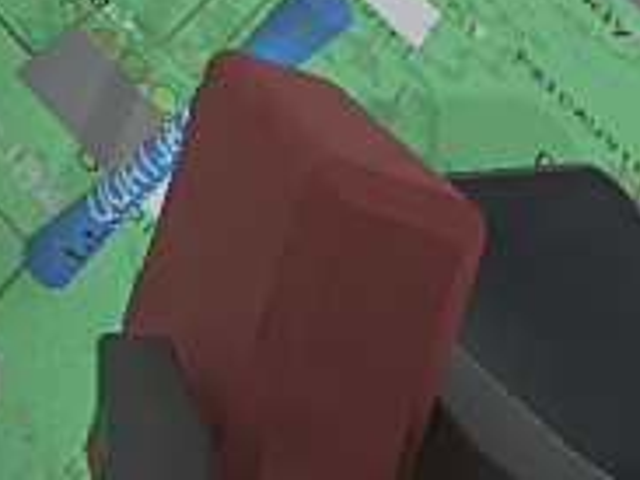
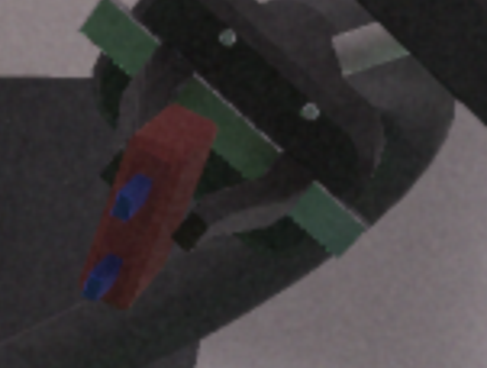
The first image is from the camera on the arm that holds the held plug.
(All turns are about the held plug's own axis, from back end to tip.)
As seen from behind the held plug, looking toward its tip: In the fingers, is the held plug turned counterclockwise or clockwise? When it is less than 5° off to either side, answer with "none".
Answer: Clockwise

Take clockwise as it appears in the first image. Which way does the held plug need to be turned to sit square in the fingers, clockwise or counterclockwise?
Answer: Counterclockwise

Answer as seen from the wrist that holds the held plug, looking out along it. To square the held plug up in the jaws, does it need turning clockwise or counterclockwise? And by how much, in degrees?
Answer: 17° counterclockwise
